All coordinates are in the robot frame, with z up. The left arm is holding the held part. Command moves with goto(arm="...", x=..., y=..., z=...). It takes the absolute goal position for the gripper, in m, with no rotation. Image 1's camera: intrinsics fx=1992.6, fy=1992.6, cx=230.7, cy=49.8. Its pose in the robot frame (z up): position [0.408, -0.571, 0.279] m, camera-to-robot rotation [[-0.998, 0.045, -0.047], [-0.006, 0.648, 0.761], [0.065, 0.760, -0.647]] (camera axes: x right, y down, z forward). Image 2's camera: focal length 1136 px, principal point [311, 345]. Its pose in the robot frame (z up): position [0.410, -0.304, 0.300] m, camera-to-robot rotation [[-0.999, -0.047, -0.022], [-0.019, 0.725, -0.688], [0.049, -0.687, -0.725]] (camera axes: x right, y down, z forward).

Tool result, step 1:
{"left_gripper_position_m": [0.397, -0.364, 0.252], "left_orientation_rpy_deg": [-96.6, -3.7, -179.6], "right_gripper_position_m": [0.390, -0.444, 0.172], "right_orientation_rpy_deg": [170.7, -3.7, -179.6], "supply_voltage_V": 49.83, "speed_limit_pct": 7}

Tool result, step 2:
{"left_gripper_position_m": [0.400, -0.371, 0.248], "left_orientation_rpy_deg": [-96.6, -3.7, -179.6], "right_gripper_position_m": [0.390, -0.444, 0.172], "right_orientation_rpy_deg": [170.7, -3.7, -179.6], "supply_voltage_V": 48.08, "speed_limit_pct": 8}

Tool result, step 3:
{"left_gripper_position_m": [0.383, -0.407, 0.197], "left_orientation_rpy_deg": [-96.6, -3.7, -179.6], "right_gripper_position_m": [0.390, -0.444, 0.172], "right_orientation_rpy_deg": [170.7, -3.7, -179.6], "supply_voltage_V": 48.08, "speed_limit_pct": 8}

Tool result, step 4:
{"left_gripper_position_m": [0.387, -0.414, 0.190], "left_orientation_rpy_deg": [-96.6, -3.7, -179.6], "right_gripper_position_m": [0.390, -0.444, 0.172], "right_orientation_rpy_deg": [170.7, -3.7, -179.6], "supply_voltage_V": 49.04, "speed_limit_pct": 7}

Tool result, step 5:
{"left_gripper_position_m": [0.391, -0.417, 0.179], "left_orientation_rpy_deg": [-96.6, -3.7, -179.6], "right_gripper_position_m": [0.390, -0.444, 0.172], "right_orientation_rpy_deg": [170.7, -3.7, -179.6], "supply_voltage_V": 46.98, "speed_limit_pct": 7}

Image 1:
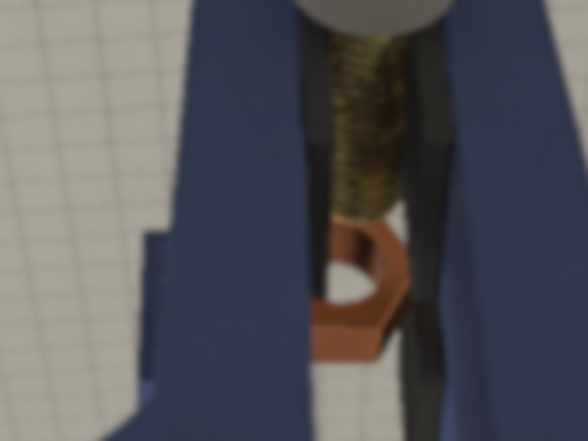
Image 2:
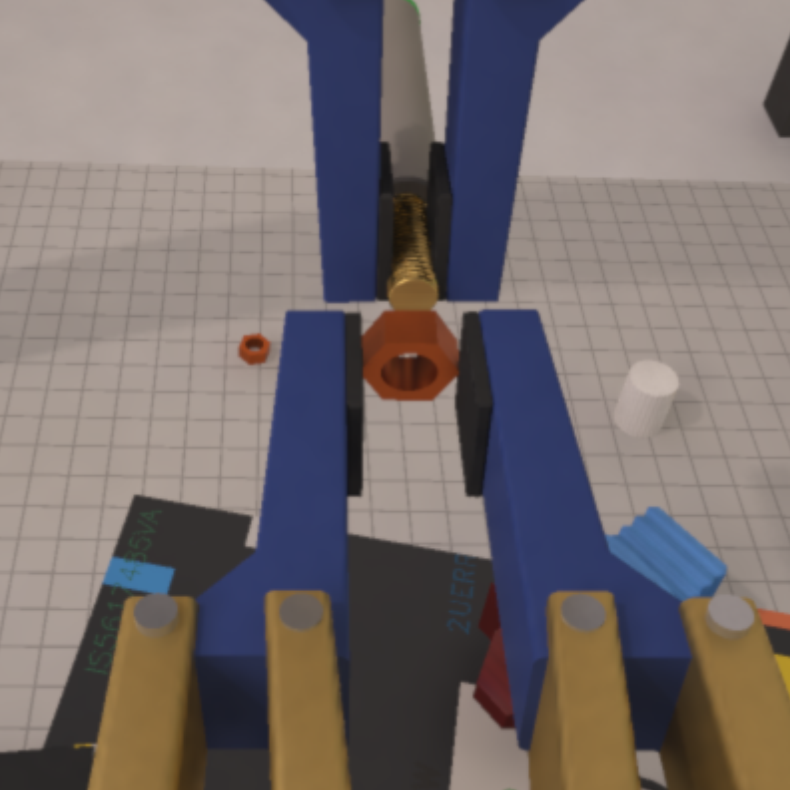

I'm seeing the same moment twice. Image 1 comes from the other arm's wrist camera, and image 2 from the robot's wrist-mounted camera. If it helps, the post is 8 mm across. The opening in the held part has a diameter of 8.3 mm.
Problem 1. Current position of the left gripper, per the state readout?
[0.391, -0.417, 0.179]

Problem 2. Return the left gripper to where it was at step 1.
goto(arm="left", x=0.397, y=-0.364, z=0.252)

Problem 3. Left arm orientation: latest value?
[-96.6, -3.7, -179.6]
